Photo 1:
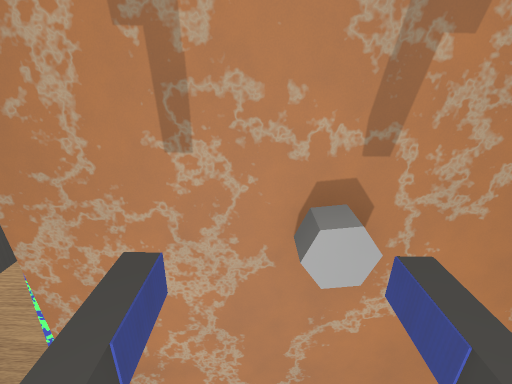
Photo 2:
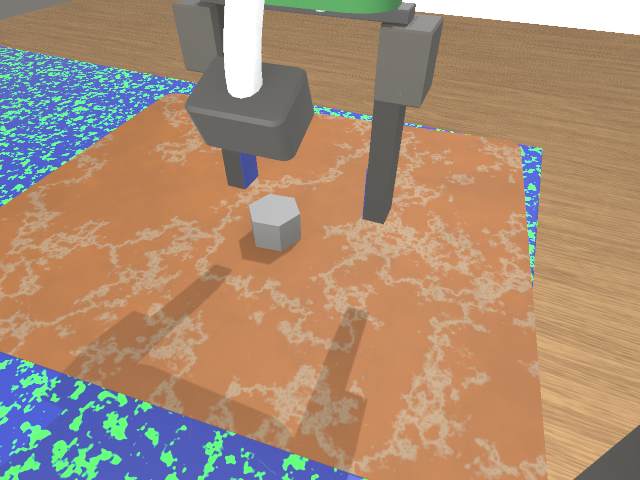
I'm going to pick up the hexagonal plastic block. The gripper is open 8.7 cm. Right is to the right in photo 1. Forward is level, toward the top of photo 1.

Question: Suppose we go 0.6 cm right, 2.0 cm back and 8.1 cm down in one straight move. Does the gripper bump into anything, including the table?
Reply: Yes.
